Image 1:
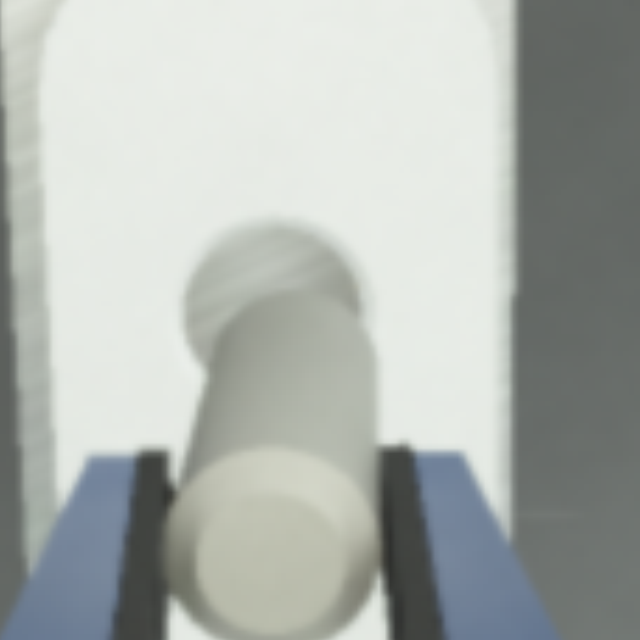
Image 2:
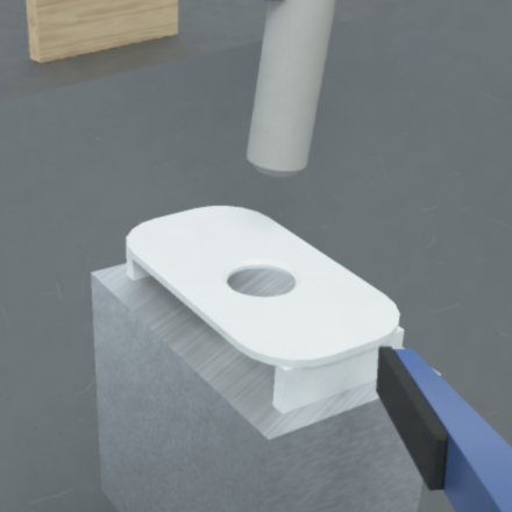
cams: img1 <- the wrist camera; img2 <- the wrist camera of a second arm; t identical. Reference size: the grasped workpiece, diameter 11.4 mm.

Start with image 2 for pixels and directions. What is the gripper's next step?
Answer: Swing the grasped workpiece's rear end 6° left and 3° toward the camera, pivoting on its tip. Move the grasped workpiece 1.4 mm left and 1.7 mm away from the camera. Then slide it straight in.
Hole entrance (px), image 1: [273, 316]
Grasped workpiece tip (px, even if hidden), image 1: [295, 365]
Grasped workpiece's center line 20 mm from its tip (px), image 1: [285, 441]
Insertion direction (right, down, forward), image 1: [-0.09, -0.27, 0.96]
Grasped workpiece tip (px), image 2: [275, 169]
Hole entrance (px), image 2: [261, 277]
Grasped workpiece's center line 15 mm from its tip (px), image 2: [287, 90]
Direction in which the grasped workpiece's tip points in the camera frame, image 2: [-0.11, 0.86, 0.51]
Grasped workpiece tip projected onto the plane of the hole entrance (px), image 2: [268, 281]
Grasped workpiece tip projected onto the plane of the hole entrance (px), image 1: [270, 289]
